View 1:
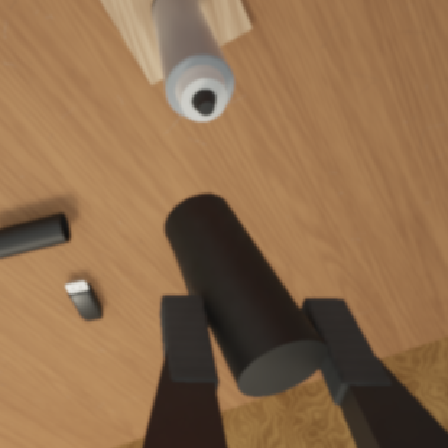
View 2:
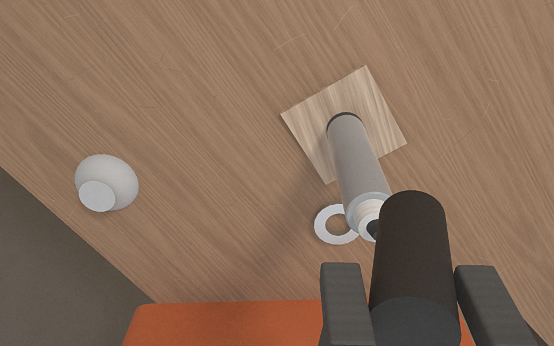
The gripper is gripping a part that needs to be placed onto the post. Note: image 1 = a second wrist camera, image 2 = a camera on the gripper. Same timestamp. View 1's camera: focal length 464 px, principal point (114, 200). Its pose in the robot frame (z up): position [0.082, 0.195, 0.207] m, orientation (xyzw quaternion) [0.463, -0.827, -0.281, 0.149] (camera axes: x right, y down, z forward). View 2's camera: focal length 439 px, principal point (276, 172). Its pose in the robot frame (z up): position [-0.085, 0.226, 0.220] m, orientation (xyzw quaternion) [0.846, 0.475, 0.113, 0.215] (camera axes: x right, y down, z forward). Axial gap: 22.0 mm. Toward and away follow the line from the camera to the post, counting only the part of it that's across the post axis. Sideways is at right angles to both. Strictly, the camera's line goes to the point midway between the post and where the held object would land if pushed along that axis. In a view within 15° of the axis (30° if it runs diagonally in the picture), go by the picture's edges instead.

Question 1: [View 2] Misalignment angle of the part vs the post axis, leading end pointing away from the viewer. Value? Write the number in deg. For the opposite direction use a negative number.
7

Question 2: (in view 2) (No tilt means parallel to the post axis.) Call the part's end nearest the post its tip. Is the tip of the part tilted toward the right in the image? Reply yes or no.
yes

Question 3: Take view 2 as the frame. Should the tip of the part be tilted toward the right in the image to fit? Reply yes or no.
no

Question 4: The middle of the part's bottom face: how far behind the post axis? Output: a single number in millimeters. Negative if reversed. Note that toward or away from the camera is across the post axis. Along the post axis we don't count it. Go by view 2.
-19.9

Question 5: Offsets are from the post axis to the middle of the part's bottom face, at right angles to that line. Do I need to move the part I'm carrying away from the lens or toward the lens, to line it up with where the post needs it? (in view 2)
I need to move it away from the lens.
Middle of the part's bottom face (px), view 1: (196, 220)
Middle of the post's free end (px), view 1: (206, 109)
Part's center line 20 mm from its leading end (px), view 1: (226, 272)
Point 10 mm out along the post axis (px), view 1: (212, 125)
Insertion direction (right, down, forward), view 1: [0.01, -0.60, 0.80]
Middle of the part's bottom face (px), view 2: (411, 217)
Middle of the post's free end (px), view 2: (378, 236)
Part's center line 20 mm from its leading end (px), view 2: (411, 256)
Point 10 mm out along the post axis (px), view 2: (384, 253)
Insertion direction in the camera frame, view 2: [0.01, -0.47, 0.88]
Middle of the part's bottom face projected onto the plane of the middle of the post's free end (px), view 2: (395, 182)
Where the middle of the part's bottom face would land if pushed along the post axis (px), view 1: (188, 176)

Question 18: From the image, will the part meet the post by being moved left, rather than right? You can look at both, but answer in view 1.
No
